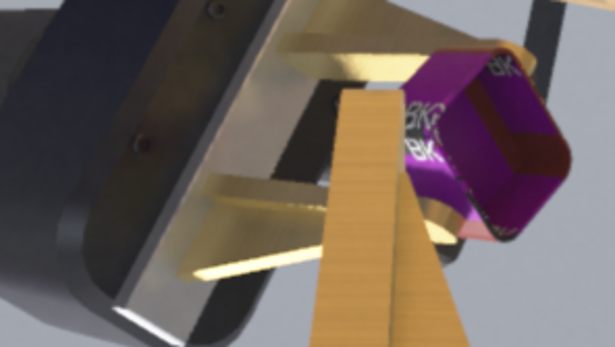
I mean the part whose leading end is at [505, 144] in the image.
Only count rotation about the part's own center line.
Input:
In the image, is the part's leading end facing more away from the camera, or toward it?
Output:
Toward
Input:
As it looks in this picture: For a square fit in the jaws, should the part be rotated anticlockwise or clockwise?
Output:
Anticlockwise
